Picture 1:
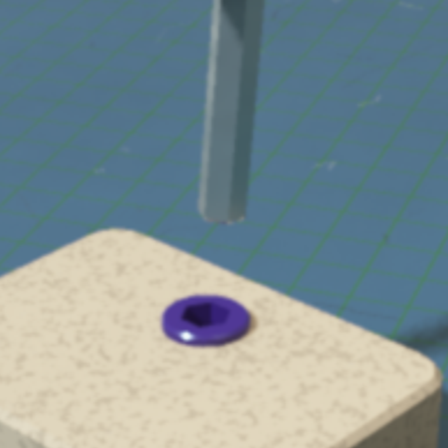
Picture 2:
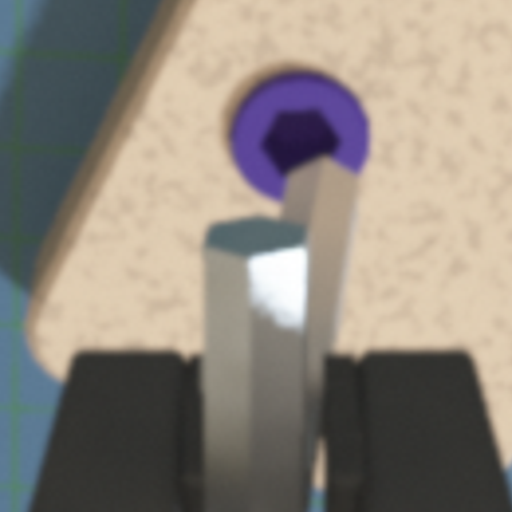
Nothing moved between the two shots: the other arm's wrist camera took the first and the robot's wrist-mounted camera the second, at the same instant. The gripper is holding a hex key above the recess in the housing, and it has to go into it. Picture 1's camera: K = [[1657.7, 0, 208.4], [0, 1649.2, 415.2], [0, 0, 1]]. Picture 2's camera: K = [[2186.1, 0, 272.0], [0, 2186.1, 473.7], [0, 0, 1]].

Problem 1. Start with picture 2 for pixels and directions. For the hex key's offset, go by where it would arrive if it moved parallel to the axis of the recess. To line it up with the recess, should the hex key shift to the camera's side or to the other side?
the other side

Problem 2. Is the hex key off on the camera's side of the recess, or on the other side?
the camera's side

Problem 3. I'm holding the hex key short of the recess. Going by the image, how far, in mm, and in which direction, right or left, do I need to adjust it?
1.7 mm, left

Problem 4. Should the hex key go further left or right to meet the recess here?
left

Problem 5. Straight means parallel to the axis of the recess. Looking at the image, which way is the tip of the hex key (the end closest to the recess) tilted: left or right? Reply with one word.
right

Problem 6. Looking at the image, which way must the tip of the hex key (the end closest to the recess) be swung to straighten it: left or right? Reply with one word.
left

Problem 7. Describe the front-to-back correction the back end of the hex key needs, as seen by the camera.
Leaning away from the camera
